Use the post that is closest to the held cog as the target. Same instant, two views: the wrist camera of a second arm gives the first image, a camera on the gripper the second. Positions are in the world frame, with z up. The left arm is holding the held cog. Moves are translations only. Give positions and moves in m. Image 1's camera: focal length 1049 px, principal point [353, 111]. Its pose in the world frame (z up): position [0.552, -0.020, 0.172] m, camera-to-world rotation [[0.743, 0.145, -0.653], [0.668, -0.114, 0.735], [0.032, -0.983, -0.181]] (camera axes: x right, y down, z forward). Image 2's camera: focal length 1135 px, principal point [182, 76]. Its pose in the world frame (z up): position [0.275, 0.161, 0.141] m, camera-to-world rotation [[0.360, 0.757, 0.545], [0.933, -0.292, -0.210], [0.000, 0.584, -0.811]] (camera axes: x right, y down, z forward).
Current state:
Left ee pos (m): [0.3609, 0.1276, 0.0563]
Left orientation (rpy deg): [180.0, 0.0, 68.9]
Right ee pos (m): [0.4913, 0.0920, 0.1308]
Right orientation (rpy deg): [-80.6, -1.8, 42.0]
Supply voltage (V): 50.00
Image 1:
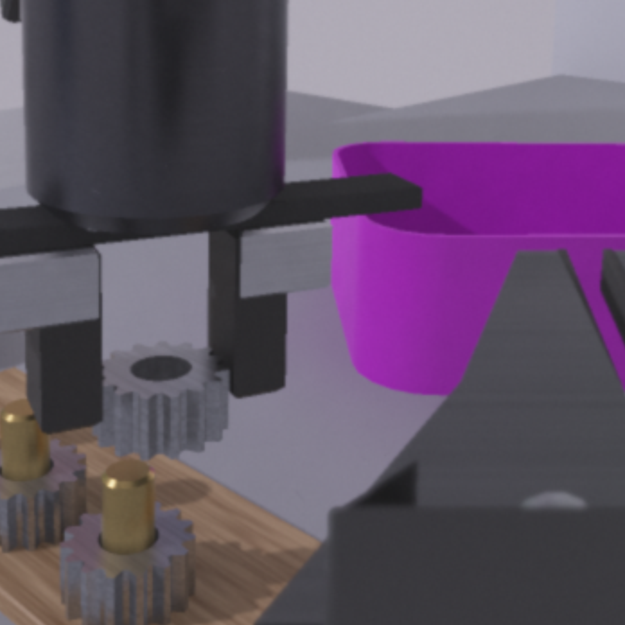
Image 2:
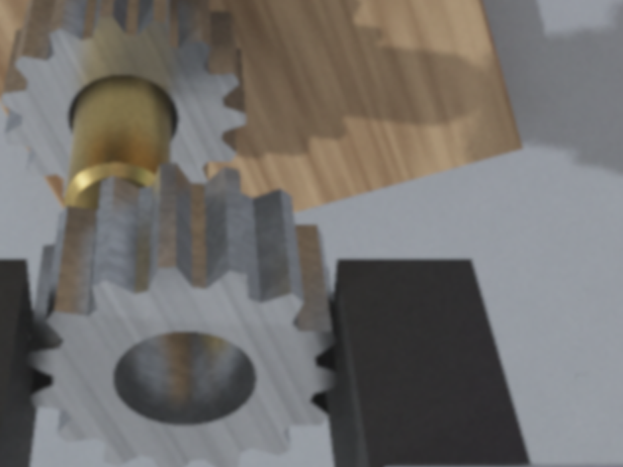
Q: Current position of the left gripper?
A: [0.3609, 0.1276, 0.0563]
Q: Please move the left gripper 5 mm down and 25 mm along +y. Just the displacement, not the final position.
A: [0.0000, 0.0250, -0.0050]
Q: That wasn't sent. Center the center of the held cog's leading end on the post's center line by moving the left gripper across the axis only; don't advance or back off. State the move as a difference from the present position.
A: [-0.0033, -0.0073, 0.0000]
